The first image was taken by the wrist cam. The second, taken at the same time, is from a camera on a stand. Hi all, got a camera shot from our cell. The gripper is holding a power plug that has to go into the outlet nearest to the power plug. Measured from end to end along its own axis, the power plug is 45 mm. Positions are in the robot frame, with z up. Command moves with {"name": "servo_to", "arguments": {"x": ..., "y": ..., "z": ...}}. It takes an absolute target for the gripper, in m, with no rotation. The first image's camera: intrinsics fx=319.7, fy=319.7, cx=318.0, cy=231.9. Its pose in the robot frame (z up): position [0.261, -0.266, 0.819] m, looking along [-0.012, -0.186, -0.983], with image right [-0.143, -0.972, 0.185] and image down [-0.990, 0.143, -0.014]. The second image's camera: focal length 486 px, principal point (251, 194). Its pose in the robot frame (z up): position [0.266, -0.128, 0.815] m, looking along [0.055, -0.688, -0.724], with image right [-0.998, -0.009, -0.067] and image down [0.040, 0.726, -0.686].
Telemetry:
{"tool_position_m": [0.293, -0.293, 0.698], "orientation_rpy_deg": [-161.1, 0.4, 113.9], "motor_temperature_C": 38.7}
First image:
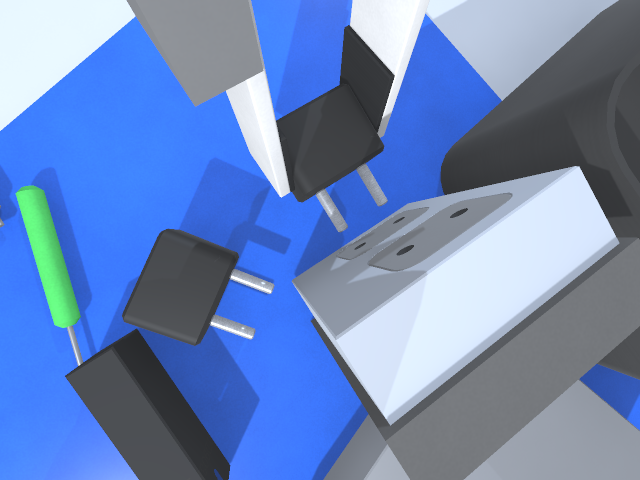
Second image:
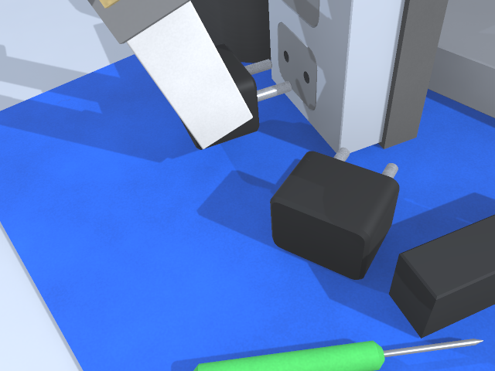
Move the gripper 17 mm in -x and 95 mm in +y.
{"name": "servo_to", "arguments": {"x": 0.276, "y": -0.198, "z": 0.698}}
